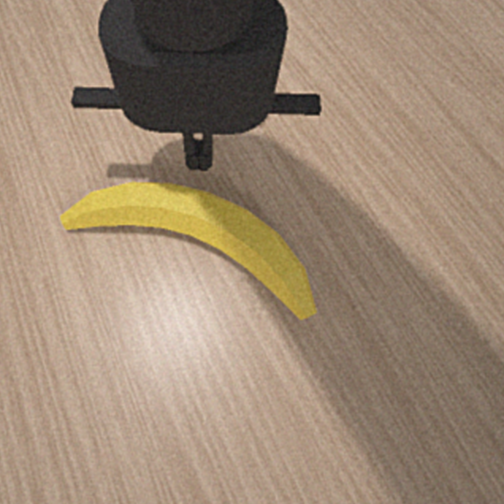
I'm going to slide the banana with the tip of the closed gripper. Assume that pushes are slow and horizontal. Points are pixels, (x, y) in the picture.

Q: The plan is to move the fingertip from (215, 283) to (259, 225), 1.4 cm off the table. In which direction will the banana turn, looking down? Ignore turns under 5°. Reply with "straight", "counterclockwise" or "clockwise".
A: counterclockwise
